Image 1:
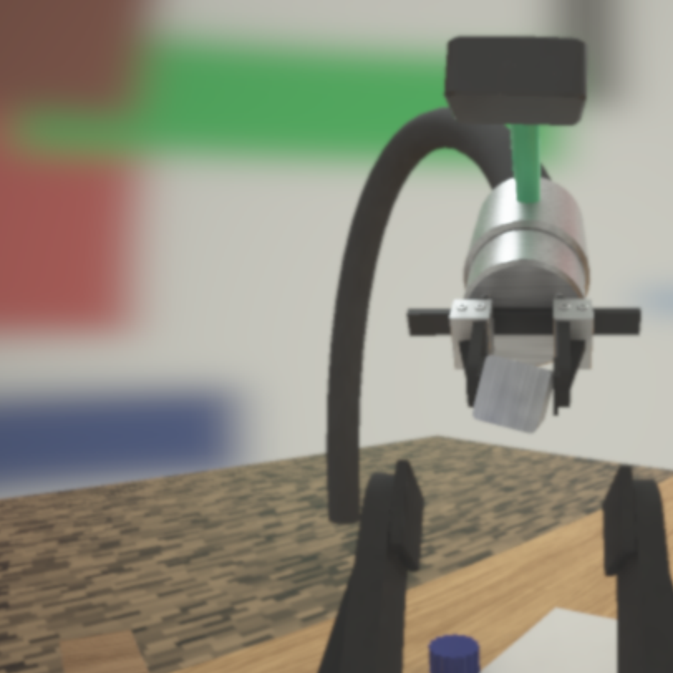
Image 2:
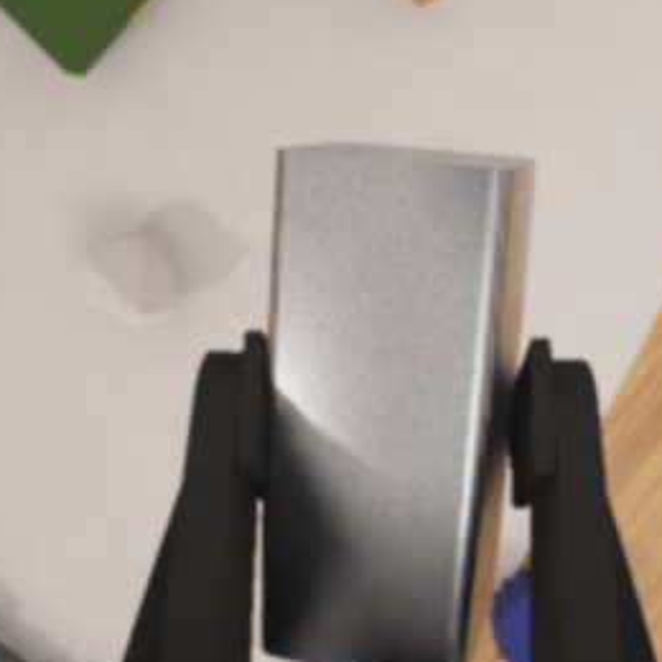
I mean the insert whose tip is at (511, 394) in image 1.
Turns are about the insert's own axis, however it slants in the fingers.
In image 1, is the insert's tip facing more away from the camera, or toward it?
toward
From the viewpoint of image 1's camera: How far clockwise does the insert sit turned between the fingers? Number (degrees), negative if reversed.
14
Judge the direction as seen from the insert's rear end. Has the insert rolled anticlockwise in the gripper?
yes
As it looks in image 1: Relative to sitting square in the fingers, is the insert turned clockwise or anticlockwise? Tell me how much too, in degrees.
clockwise, 14°
